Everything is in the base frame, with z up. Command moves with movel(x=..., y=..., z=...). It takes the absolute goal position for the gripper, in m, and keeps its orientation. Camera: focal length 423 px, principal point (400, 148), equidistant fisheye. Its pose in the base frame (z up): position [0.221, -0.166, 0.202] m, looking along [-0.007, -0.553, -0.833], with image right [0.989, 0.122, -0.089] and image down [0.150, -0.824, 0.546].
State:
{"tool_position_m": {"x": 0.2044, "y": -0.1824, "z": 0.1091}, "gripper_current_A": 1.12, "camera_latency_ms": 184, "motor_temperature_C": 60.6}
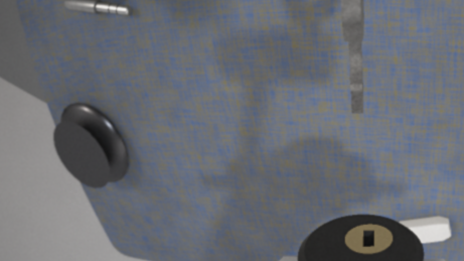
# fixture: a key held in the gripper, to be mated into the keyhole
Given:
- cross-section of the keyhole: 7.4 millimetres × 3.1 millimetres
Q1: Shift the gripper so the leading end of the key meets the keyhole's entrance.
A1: movel(x=0.2110, y=-0.2161, z=0.1174)
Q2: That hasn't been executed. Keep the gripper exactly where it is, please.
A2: movel(x=0.2044, y=-0.1824, z=0.1091)
